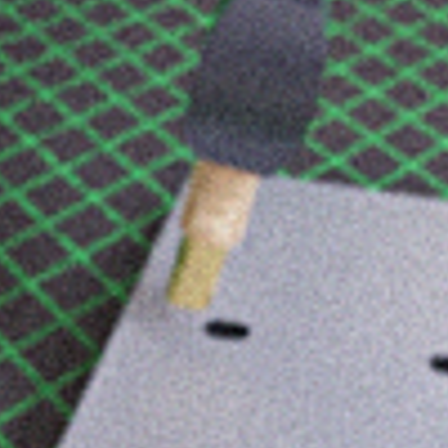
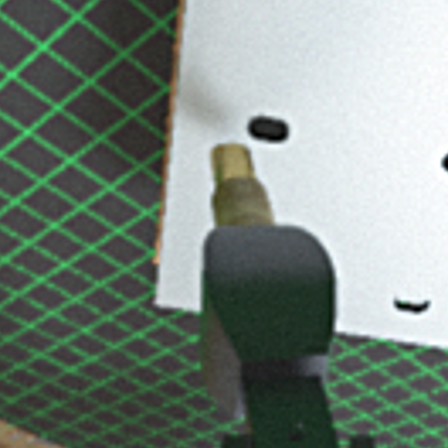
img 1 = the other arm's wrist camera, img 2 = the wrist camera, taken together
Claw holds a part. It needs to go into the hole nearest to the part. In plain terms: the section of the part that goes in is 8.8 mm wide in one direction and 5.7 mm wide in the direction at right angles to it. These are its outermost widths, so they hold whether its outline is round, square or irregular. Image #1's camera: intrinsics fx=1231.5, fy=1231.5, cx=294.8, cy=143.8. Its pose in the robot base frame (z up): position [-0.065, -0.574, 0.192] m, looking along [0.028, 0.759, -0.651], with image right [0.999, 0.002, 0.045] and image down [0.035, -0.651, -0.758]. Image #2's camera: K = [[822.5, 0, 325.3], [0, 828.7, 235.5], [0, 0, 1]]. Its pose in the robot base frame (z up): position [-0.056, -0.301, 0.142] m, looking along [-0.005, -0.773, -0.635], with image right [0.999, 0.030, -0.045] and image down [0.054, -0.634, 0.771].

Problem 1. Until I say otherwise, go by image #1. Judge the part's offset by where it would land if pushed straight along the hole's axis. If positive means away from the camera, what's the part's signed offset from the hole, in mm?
-1 mm

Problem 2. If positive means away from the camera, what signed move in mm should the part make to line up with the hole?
+1 mm

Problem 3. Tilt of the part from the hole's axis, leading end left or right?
Left

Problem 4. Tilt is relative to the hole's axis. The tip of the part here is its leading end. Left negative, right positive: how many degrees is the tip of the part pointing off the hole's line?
-12.0°

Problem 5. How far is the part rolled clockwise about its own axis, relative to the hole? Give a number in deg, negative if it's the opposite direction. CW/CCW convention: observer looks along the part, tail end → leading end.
-4.7

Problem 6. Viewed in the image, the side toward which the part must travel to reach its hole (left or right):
Right

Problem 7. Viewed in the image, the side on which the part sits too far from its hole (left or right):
Left

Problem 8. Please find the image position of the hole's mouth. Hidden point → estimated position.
[226, 329]

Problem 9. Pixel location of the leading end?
[187, 299]

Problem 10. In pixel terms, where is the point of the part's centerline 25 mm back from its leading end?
[222, 185]

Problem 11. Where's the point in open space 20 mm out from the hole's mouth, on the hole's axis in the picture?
[232, 239]

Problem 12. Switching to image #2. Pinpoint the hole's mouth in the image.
[268, 129]

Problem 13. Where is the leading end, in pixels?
[229, 154]

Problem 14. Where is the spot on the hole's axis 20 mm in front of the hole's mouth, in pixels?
[262, 183]

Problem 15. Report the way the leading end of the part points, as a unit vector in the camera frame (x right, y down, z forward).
[-0.21, -0.61, 0.76]

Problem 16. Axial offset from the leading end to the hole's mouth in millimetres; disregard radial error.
7 mm

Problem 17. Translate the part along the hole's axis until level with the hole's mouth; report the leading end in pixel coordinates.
[232, 135]

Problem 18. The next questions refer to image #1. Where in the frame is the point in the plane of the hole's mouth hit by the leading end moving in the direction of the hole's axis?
[185, 332]
